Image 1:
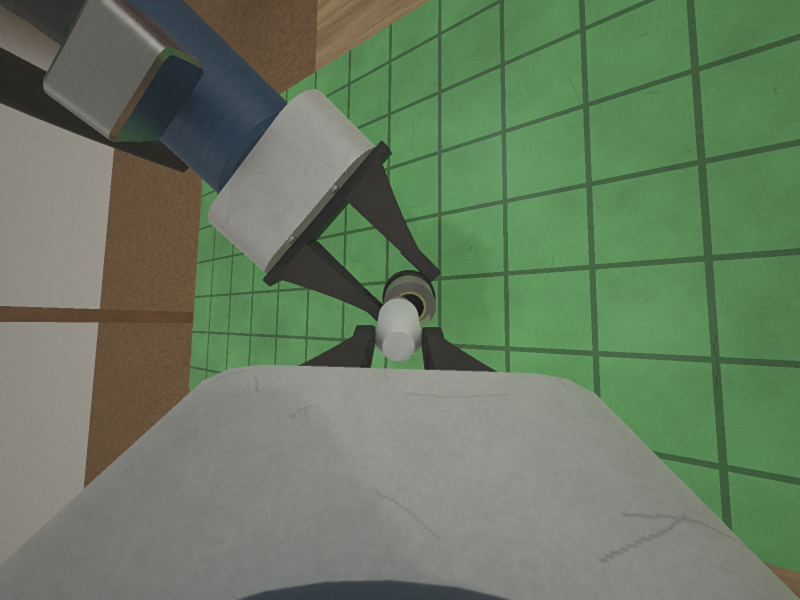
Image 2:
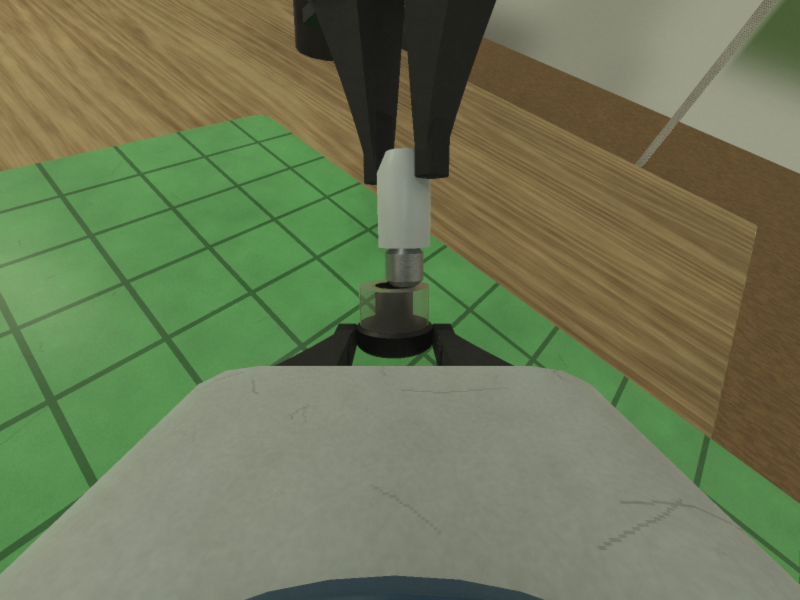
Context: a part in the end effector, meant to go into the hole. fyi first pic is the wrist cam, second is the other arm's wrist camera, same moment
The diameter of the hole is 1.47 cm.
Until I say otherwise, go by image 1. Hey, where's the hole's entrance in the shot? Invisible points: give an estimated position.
(409, 307)

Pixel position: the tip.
(398, 308)

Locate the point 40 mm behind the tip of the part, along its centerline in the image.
(398, 339)

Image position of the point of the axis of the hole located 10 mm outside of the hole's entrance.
(410, 313)

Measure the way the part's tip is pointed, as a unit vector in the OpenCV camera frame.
[0.01, -0.27, 0.96]

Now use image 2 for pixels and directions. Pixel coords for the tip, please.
(404, 284)

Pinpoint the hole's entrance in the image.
(394, 285)

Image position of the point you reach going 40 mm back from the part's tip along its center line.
(403, 171)

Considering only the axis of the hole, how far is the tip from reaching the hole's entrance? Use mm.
1.0 mm

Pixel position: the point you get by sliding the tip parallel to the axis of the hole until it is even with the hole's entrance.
(404, 287)

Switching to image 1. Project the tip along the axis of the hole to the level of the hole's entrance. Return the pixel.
(398, 307)

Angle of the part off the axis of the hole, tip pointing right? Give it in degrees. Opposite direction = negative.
0

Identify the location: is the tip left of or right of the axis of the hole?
left

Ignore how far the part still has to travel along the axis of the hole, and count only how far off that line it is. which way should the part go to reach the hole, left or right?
right

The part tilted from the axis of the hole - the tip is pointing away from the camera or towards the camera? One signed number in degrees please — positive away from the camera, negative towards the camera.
0

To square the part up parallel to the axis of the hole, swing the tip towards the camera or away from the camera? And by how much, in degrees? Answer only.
0°

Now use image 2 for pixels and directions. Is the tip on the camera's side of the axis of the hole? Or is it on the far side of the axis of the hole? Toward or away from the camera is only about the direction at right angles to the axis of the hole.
camera's side

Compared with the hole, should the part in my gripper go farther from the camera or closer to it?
It should go farther from the camera.

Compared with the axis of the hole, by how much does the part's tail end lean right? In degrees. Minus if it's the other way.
0
